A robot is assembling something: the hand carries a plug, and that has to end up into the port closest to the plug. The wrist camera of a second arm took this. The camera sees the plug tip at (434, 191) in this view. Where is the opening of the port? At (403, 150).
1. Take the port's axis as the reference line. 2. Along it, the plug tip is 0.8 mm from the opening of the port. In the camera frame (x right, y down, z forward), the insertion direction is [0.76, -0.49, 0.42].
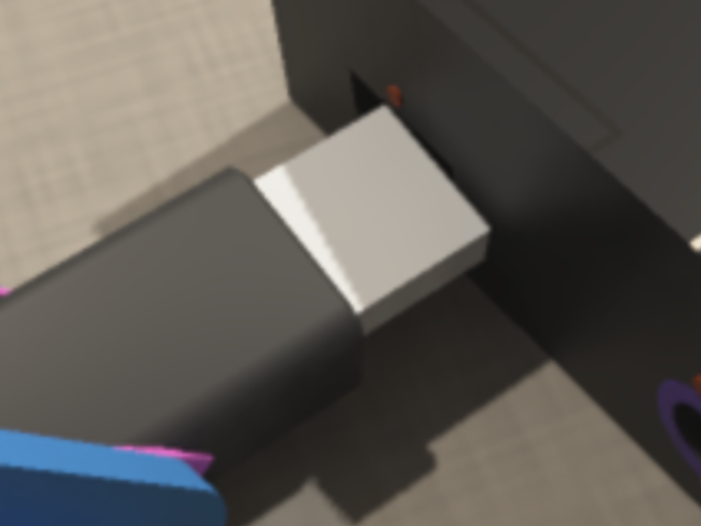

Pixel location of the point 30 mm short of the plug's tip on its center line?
(152, 363)
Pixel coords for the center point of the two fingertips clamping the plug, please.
(87, 432)
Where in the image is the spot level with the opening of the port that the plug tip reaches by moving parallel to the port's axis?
(441, 187)
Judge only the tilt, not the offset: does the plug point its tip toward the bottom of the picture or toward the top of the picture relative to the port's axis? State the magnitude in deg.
0 deg
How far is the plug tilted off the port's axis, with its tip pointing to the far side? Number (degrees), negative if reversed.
0
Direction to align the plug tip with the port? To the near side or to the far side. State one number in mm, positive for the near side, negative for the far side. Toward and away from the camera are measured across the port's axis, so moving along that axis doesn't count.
-3.5
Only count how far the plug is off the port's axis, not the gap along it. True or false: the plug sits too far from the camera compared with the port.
False
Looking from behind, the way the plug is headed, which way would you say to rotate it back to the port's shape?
Counterclockwise.
